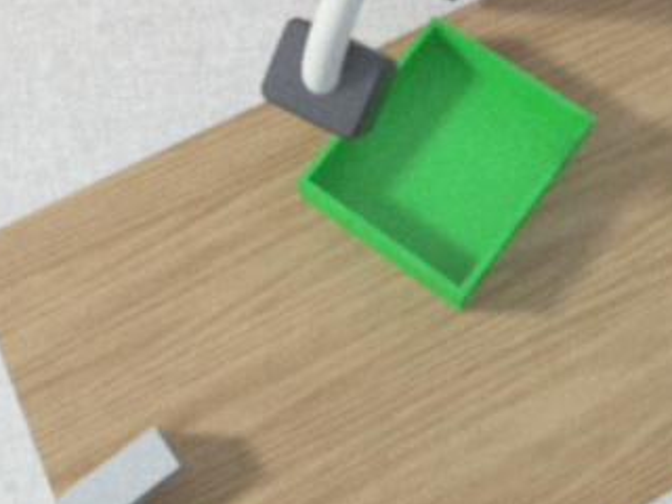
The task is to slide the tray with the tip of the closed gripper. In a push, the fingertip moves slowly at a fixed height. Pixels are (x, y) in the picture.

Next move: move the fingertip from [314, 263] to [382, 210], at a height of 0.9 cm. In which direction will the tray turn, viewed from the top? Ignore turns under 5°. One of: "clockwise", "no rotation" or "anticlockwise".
no rotation
